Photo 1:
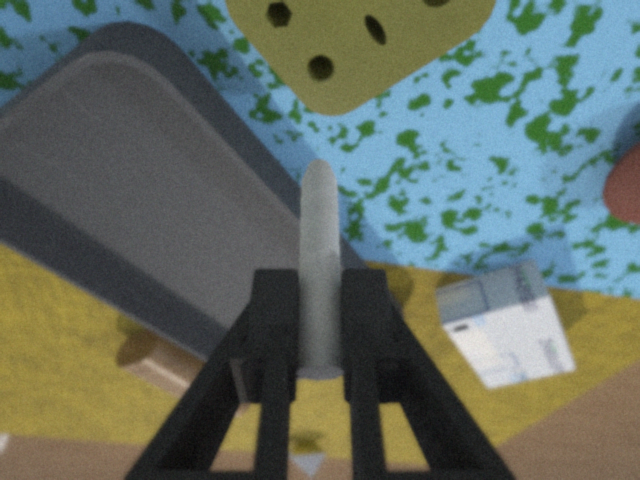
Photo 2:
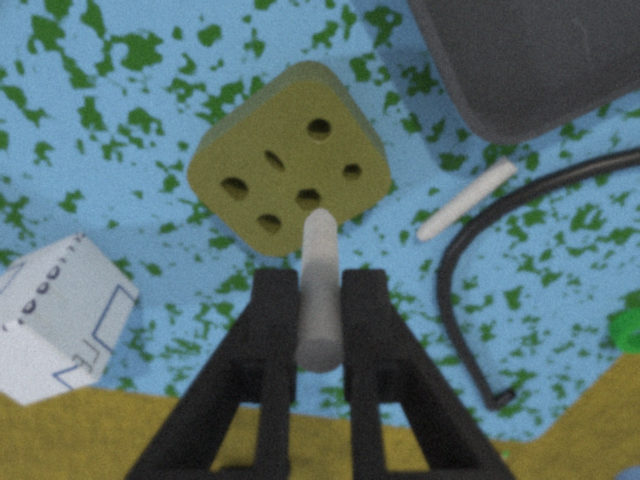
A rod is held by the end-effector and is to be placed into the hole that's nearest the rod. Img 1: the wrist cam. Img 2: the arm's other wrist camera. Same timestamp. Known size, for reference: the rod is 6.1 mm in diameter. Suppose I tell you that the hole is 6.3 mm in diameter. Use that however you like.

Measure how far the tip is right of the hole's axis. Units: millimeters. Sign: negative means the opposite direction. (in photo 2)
0.5
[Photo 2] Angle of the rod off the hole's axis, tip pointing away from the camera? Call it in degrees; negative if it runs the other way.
6.9
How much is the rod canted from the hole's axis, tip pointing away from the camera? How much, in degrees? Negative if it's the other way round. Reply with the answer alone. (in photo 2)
6.9
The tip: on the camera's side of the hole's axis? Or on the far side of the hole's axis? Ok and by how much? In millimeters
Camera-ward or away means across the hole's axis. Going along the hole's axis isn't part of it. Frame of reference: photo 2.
far side, 1.2 mm
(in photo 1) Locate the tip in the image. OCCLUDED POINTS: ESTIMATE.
(319, 166)
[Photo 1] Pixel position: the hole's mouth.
(320, 68)
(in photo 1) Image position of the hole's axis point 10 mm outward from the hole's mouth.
(320, 91)
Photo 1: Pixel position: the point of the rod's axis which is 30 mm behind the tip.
(320, 324)
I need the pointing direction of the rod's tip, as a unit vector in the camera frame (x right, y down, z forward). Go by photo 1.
[0.00, -0.82, 0.57]
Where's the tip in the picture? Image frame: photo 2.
(320, 217)
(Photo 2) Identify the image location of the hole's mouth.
(319, 130)
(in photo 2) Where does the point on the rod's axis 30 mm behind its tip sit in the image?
(319, 319)
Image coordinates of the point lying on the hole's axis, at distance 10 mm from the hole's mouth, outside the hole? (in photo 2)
(319, 148)
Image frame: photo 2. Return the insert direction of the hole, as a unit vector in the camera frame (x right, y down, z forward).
[0.00, -0.61, 0.79]
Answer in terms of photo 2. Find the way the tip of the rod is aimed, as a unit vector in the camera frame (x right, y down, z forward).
[0.00, -0.51, 0.86]
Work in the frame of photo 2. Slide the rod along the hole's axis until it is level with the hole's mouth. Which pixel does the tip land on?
(321, 135)
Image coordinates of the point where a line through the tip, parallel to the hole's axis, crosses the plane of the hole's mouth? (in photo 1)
(318, 63)
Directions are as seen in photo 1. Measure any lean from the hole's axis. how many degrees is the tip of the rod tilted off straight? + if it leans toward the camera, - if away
+6.9°
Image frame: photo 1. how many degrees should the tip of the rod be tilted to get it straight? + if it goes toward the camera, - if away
-6.9°
